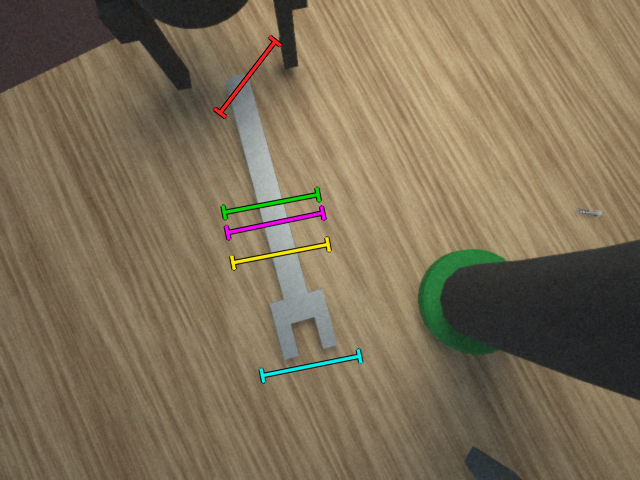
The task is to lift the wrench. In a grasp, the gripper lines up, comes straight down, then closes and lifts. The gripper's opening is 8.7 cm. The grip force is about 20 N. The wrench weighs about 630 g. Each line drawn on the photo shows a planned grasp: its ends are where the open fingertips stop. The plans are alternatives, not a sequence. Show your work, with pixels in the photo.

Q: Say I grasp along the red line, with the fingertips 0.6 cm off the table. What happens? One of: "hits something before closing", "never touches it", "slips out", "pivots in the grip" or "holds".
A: Open fingertips: [220, 112] and [275, 41]
Way in: clear.
The fingers overlap it by 0.7 cm from their tips.
They meet a corner or a slope.
That's too steep for friction to hold.
Answer: slips out

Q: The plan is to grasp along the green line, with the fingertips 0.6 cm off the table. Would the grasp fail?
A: Open fingertips: [224, 212] and [318, 194]
Way in: clear.
The fingers overlap it by 0.7 cm from their tips.
Width at the pads: 2.2 cm
Once gripped, the pads press on it about 5° from head-on.
Weight: about 630 g
Center of mass: [276, 222], 1.8 cm horizontally from the middle of where it's gripped
The pads can hold that.
Answer: No

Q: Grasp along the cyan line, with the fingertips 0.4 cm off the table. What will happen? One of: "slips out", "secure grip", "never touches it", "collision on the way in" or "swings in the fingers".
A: Open fingertips: [262, 375] and [359, 356]
Way in: clear.
Between the pads: nothing. They close 0.3 cm to the side of it.
Answer: never touches it
